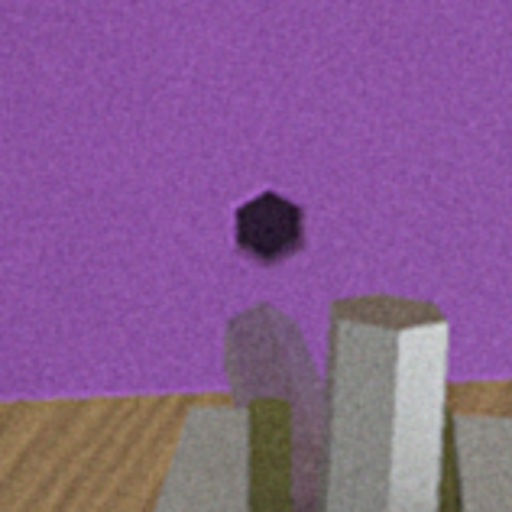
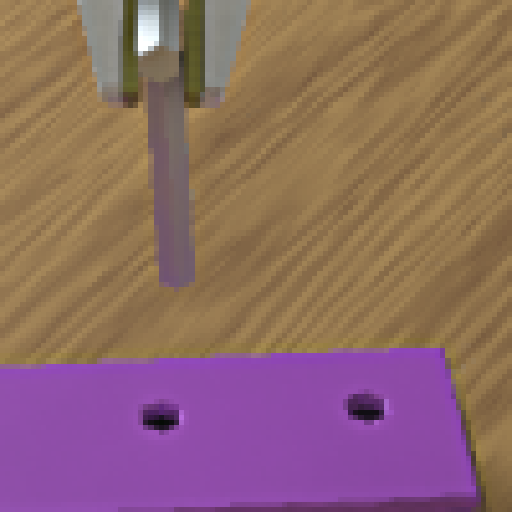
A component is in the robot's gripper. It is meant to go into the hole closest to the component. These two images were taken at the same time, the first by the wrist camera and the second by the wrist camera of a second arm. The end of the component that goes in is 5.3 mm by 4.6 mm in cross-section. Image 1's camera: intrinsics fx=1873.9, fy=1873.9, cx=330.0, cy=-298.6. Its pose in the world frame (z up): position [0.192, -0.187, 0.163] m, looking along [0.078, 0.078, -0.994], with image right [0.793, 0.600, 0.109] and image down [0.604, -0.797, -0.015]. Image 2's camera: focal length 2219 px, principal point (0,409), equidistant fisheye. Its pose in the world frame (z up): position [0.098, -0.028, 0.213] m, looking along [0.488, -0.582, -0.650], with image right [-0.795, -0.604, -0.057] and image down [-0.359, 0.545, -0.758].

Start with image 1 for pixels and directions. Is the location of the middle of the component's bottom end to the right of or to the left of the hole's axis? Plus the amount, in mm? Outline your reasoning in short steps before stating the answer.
Tip at (259,340), hole at (268,227)
Gap along the axis ≈ 21.8 mm
Pushed straight in, it lands at (238,246)
Its miss has a component of 33.5 px left
Scale that way ≈ 13.39 px/mm
Offset = 33.5 / 13.39 = 2.5 mm
Answer: left, 2.5 mm

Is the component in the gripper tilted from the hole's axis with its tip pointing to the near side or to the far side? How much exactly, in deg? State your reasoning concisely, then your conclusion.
Tip at (259,340)
20 mm back along its center line: (301,461)
If it were straight, that would be at (286,462)
The difference has a component of 3.7 px to the far side
At about 18.79 px/mm, that's 3.7 / 18.79 = 0.2 mm
Its tail end leans asin(0.2 / 20) = 1° that way, so its tip points to the near side
Answer: near side, 1°

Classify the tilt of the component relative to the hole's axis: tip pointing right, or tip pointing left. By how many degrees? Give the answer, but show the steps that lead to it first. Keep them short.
Tip at (259,340)
20 mm back along its center line: (301,461)
If it were straight, that would be at (286,462)
The difference has a component of 14.4 px right
At about 19.03 px/mm, that's 14.4 / 19.03 = 0.8 mm
Its tail end leans asin(0.8 / 20) = 2° that way, so its tip points left
Answer: left, 2°

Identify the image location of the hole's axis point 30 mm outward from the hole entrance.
(306,360)

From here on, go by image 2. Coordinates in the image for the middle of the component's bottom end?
(176,278)

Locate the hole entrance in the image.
(161,416)

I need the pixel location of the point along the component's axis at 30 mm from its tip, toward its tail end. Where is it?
(164,77)

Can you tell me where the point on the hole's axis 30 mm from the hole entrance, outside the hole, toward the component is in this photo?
(159,232)

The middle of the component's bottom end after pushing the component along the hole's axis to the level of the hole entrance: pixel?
(177,408)

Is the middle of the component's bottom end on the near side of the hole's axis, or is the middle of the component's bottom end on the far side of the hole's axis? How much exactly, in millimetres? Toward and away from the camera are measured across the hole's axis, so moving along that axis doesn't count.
far side, 1.5 mm
